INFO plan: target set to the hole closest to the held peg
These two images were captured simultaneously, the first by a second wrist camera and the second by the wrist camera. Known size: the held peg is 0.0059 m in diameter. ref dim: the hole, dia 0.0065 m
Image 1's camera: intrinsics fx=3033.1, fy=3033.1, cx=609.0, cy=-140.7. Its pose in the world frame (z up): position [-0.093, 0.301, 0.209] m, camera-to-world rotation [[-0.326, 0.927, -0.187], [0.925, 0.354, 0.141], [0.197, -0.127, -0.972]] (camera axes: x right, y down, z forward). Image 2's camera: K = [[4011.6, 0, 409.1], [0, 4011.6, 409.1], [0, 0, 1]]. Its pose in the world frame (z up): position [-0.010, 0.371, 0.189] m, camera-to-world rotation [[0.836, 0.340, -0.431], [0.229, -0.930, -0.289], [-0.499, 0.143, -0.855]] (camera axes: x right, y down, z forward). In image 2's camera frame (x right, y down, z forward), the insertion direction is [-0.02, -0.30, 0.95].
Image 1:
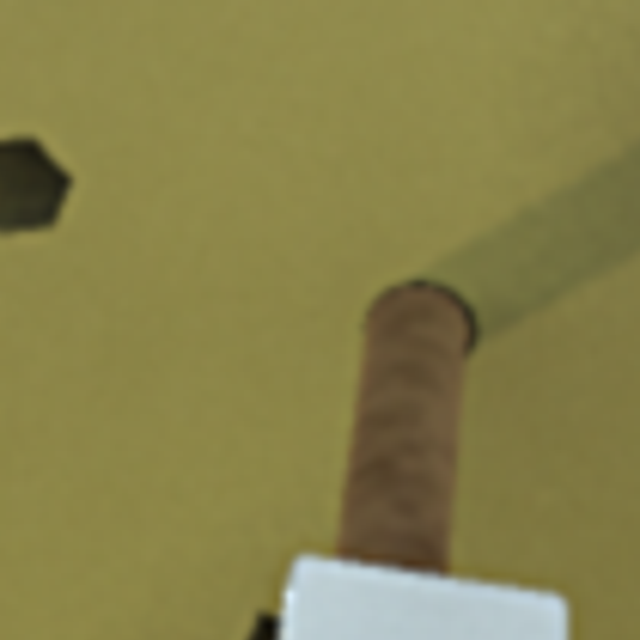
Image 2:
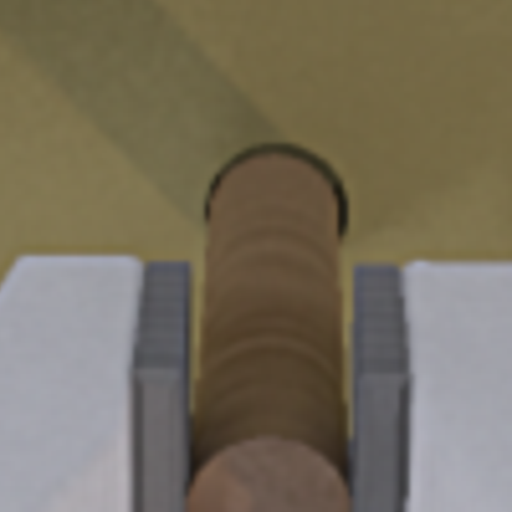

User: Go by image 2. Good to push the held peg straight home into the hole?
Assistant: Yes. It's lined up and straight, so push it straight in.
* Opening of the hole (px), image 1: x=420, y=330
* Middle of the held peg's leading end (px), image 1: x=417, y=329
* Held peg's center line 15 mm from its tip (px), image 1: x=400, y=482
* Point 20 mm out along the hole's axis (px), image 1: x=395, y=537
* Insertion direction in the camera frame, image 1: [0.01, -0.38, 0.92]
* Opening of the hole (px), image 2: x=277, y=212
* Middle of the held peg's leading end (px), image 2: x=273, y=217
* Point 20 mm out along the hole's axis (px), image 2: x=271, y=337
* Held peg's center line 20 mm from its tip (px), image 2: x=271, y=340
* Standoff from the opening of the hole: 0 mm
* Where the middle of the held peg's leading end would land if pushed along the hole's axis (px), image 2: x=273, y=216
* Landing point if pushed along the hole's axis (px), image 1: x=417, y=327
